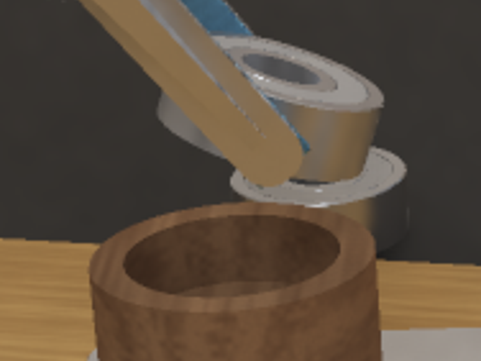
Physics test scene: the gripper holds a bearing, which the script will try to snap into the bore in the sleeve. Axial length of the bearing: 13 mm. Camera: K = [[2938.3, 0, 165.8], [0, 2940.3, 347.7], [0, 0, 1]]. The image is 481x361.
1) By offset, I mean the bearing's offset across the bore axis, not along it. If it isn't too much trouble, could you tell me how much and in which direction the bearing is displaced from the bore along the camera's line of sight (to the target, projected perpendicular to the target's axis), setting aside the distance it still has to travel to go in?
6.3 mm away from the camera

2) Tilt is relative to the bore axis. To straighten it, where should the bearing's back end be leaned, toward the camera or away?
It should be leaned toward the camera.

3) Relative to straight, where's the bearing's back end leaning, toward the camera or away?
It's leaning away from the camera.

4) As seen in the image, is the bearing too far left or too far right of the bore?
Too far right

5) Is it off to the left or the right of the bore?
right

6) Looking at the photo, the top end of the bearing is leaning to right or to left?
right

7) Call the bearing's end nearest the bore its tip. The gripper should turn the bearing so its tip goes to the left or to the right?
So the tip goes to the right.
